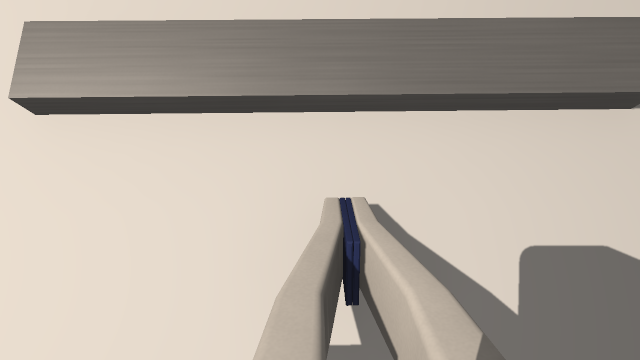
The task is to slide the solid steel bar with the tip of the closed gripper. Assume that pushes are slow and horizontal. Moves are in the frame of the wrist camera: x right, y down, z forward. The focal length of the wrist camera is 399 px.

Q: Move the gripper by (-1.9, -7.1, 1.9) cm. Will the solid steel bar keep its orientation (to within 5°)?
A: No
